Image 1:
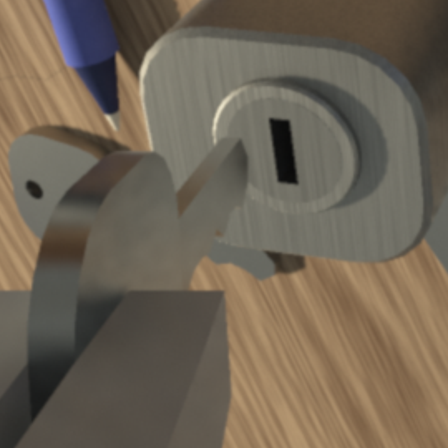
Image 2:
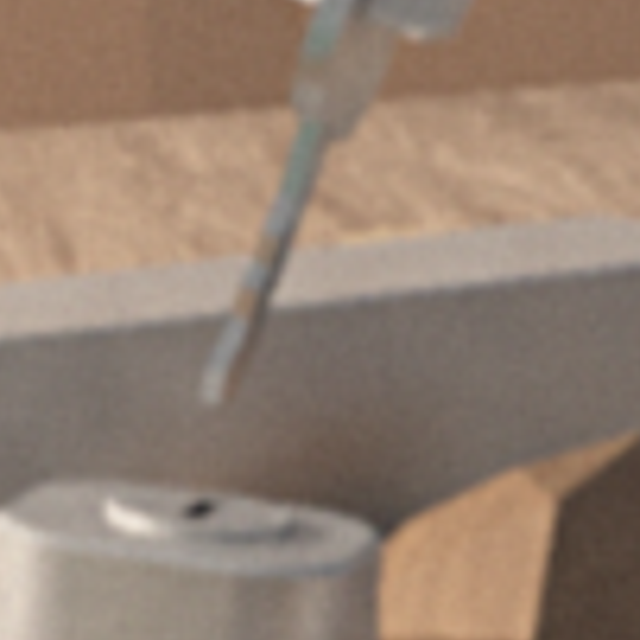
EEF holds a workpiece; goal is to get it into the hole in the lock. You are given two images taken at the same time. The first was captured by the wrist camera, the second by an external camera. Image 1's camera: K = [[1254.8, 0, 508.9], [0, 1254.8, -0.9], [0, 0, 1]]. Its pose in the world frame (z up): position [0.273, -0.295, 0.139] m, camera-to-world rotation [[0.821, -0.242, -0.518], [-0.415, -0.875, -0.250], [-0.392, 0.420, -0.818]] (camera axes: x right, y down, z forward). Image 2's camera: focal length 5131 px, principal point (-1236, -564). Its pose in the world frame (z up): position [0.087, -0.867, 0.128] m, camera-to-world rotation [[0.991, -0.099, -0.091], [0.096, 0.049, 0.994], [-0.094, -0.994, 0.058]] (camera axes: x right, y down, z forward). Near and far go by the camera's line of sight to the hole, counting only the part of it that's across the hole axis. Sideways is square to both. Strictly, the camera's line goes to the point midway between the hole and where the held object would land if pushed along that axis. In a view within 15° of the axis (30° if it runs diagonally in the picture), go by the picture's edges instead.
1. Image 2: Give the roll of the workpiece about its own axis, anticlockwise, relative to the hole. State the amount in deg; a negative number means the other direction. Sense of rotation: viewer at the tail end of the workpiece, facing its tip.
0
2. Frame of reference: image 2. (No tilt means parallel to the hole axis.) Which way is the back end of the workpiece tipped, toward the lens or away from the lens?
Away from the lens
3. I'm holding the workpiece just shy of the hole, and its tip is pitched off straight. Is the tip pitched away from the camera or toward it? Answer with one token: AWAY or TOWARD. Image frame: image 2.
TOWARD
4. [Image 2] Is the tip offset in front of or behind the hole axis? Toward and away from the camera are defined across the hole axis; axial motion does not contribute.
Behind
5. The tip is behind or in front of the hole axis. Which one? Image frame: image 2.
Behind
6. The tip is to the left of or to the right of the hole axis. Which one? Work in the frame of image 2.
Right
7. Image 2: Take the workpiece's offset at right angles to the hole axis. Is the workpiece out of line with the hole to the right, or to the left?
right
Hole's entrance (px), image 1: (283, 151)
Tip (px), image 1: (238, 167)
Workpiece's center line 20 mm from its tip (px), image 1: (192, 232)
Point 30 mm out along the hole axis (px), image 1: (155, 323)
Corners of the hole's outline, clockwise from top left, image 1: (268, 117), (290, 119), (299, 184), (277, 182)
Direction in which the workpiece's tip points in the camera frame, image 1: [0.00, -0.17, 0.99]
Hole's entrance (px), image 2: (200, 509)
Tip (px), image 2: (211, 403)
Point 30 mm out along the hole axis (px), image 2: (213, 208)
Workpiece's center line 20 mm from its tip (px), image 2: (283, 218)
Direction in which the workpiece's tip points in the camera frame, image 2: [-0.39, 0.91, -0.11]
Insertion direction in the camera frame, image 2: [-0.04, 1.00, 0.02]
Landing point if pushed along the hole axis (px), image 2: (207, 501)
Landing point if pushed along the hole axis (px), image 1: (276, 119)
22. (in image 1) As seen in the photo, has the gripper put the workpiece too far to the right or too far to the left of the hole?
It has put it too far to the left.
